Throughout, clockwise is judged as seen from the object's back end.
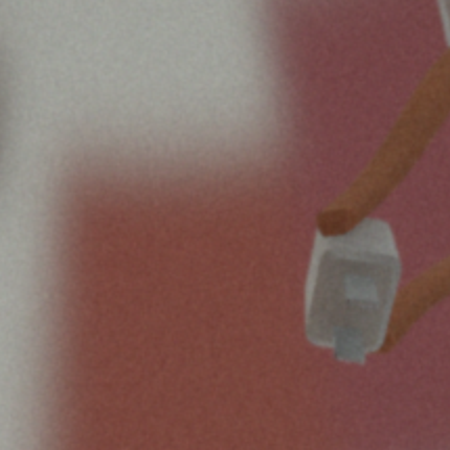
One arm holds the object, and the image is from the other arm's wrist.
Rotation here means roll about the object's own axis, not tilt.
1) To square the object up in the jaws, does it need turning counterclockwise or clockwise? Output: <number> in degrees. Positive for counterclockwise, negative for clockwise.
-27
